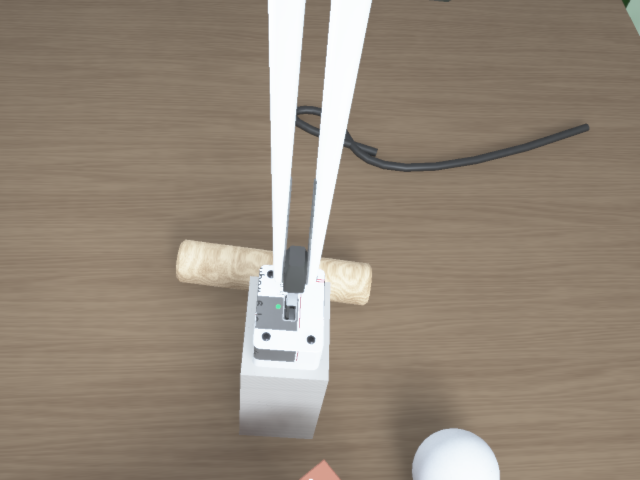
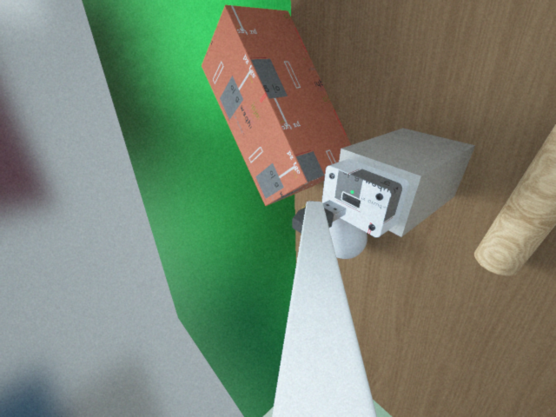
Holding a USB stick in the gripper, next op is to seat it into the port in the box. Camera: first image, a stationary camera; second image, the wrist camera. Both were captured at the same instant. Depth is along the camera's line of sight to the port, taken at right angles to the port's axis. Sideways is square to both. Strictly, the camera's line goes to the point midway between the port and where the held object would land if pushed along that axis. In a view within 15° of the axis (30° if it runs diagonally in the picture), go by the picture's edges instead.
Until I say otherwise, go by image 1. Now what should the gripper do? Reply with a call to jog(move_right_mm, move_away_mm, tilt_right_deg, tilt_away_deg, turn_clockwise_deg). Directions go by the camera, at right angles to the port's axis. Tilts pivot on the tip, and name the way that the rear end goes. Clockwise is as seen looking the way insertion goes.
jog(-0.1, 0.0, 0, 0, 0)
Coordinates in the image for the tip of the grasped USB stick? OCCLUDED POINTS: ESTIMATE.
(292, 293)
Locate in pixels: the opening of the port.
(290, 307)
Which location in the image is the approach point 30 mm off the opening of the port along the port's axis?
(294, 272)
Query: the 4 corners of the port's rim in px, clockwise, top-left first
(285, 295), (296, 295), (295, 320), (283, 319)
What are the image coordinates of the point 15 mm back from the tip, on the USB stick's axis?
(294, 275)
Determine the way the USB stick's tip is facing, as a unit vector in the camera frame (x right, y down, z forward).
[-0.10, 0.57, 0.81]
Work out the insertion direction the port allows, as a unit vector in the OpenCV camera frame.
[-0.10, 0.57, 0.81]
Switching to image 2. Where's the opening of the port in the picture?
(351, 200)
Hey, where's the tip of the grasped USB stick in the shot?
(337, 207)
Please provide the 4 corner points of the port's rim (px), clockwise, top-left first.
(342, 192), (361, 200), (359, 208), (341, 199)
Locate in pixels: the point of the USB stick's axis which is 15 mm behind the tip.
(319, 216)
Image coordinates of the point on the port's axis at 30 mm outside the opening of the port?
(315, 218)
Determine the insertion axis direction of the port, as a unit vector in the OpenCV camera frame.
[0.76, -0.33, 0.56]
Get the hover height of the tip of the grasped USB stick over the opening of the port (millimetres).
12.2
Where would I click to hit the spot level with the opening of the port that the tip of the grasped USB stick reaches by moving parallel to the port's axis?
(350, 200)
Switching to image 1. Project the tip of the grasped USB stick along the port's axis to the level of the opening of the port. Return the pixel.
(290, 307)
